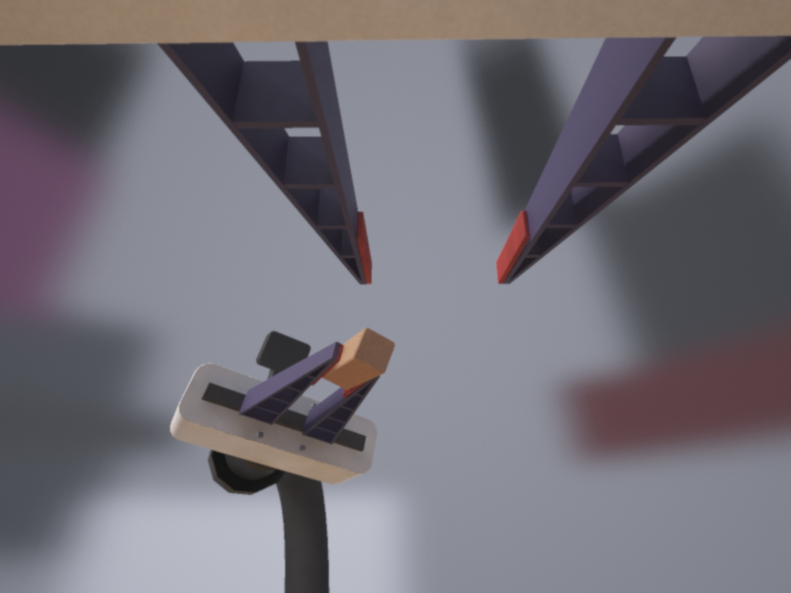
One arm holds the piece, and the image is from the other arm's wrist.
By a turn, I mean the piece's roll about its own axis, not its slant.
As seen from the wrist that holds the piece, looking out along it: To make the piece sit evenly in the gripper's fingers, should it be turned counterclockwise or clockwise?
Clockwise
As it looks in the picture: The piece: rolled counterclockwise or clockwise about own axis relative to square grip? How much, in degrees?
Clockwise, 6°
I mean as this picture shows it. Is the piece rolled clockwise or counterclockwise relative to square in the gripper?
Clockwise
